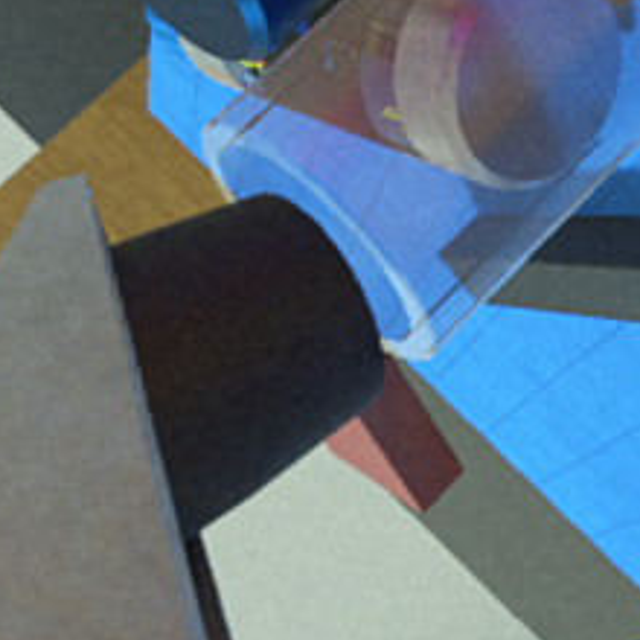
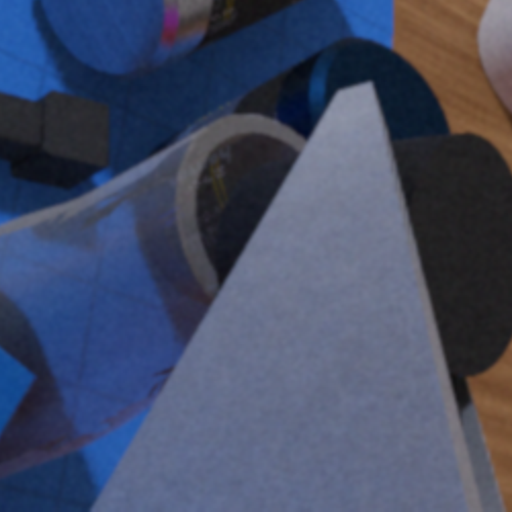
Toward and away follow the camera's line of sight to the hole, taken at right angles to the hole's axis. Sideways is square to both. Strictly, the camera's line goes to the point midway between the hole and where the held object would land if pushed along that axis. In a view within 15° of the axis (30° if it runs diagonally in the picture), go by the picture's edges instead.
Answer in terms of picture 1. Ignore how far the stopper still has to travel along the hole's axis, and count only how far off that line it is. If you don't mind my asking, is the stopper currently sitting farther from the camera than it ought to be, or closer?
closer
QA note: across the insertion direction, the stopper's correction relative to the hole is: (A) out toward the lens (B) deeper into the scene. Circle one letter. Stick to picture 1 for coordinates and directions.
B
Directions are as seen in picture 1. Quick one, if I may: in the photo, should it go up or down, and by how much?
Up, 3.9 mm
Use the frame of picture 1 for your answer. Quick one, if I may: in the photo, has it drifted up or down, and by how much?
Down, 3.9 mm
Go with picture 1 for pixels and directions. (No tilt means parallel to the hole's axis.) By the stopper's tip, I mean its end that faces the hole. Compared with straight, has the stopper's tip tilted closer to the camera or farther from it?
Farther from the camera.
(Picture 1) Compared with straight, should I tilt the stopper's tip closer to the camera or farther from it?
Closer to the camera.
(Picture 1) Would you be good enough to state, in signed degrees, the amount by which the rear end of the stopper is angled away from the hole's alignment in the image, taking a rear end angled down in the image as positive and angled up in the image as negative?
-14.4°
